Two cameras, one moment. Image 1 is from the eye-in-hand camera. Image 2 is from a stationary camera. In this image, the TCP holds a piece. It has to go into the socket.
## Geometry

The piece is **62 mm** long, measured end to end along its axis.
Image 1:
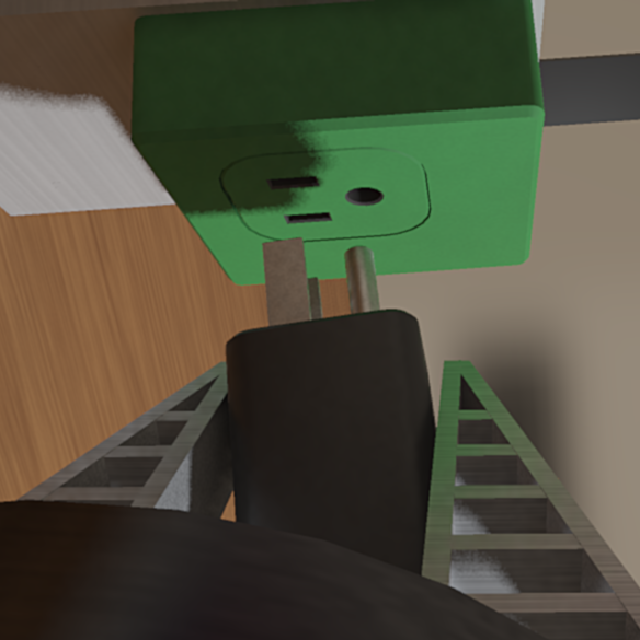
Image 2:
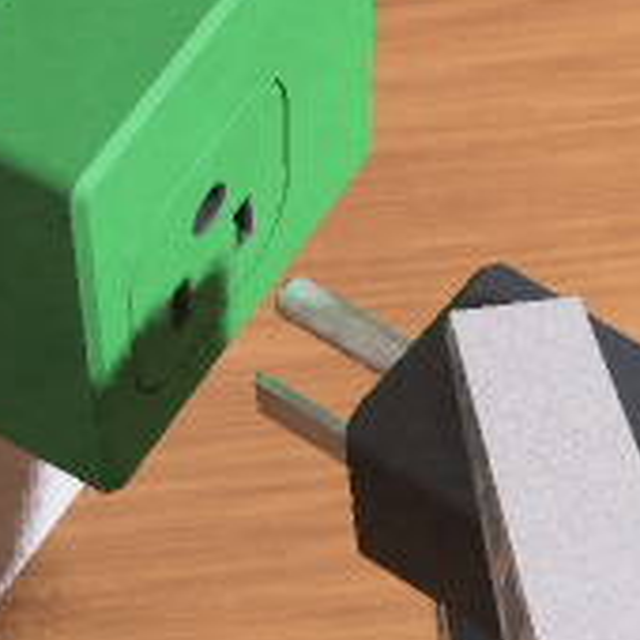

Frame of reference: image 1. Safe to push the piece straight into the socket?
Not yet. Swing the piece's tail end 3.6 deg to the left and 6.9 deg away from the viewer, pivoting on its tip. Move the piece 1.6 mm to the right and 4.1 mm away from the viewer. Then push it straight in.
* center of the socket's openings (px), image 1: (330, 199)
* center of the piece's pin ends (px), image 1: (322, 256)
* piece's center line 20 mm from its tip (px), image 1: (334, 366)
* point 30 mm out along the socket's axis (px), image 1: (336, 363)
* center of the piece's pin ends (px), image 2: (290, 324)
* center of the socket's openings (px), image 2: (211, 239)
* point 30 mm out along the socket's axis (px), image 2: (447, 362)
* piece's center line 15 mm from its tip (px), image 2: (400, 391)
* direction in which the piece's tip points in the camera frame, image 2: [-0.81, -0.49, 0.32]
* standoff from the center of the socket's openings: 12.8 mm
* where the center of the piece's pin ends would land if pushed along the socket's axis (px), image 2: (190, 272)
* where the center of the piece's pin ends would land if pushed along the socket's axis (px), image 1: (320, 187)

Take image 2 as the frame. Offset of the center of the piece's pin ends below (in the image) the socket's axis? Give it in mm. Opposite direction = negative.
4.2
